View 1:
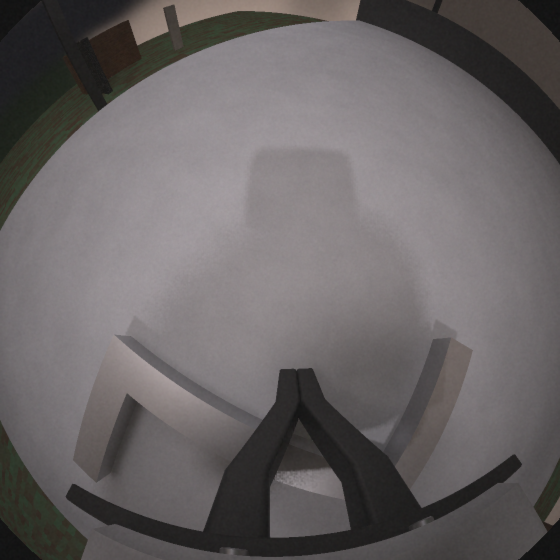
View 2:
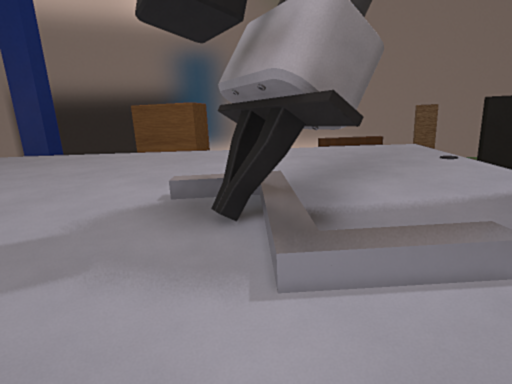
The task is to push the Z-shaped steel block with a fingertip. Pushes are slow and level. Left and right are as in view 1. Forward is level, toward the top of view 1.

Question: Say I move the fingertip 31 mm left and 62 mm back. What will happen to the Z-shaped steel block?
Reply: It slides along with almost no turn.

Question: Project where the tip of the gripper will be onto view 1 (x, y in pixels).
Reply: (232, 489)

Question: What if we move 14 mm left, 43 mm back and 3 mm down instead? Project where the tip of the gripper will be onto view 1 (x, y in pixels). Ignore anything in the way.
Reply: (265, 460)

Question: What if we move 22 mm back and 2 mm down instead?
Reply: (295, 423)

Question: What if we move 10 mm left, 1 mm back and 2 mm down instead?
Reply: (273, 382)

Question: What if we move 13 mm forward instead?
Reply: (295, 350)

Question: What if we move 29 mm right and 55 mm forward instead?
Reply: (351, 264)

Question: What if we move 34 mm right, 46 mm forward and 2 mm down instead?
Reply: (360, 281)
